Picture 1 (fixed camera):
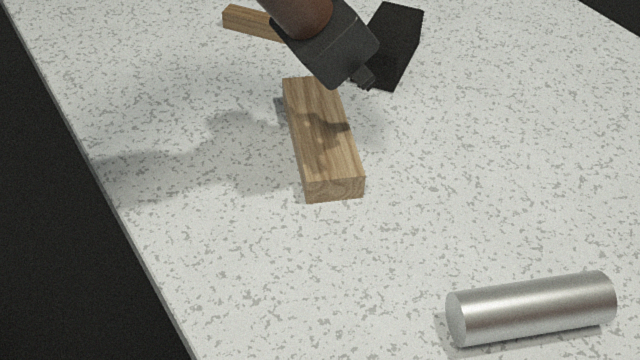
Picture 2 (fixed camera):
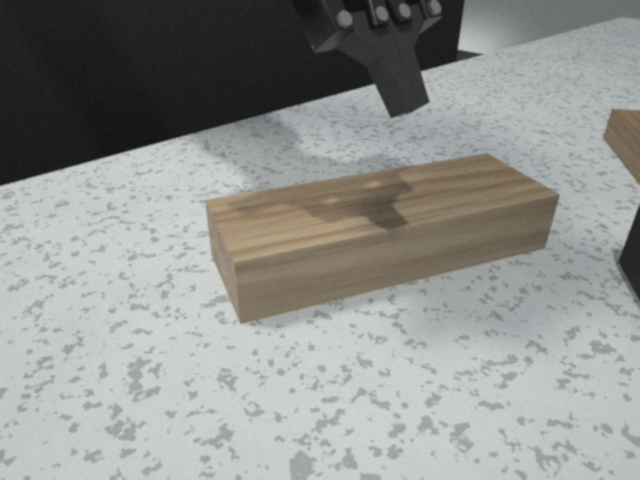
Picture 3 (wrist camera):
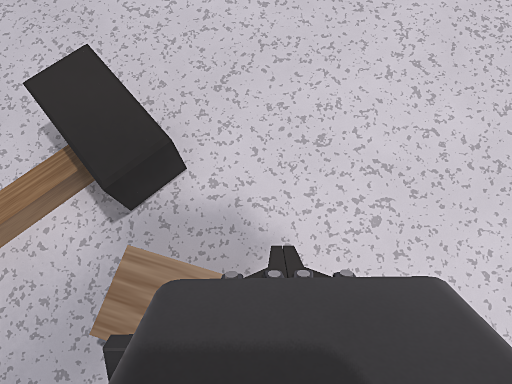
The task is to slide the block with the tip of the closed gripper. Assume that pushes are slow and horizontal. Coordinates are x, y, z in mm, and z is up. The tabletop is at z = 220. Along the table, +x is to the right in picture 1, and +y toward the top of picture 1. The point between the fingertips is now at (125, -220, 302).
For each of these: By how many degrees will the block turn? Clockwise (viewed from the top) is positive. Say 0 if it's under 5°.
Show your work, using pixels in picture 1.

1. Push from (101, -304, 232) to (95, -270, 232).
Center of mass: (320, 134)
Path: (339, 206) to (331, 178)
The line of the push goes through the center of mass.
That leaves almost no lever to turn it.
Answer: 0
